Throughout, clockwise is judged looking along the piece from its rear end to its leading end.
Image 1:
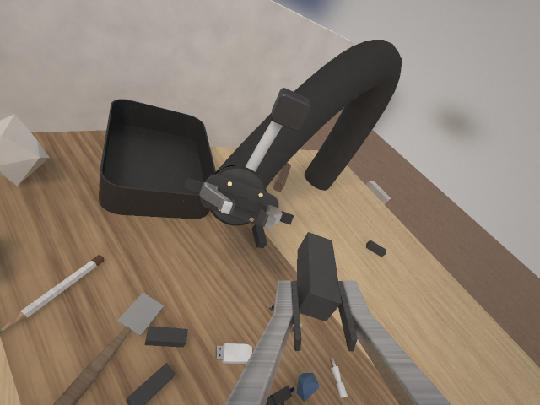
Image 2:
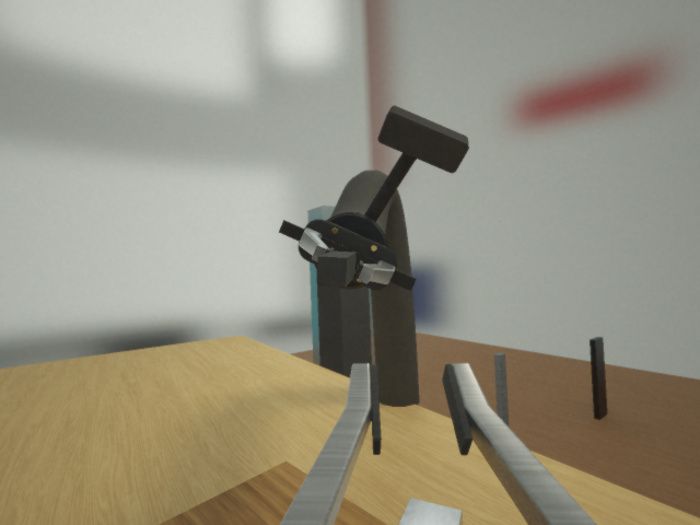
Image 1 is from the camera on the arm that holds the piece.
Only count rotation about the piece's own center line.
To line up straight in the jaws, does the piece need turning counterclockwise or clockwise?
counterclockwise
